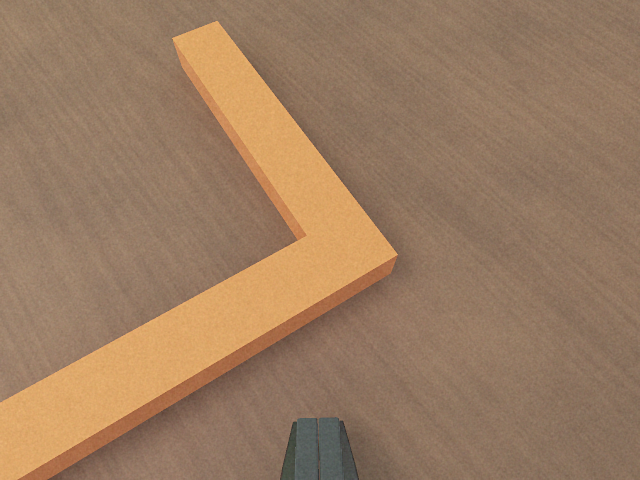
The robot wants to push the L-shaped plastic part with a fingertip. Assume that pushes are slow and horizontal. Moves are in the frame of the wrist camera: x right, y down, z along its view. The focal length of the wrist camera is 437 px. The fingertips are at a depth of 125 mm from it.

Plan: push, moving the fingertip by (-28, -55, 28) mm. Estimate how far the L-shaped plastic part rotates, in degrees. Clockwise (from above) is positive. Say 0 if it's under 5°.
0

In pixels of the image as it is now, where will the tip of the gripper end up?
(237, 247)
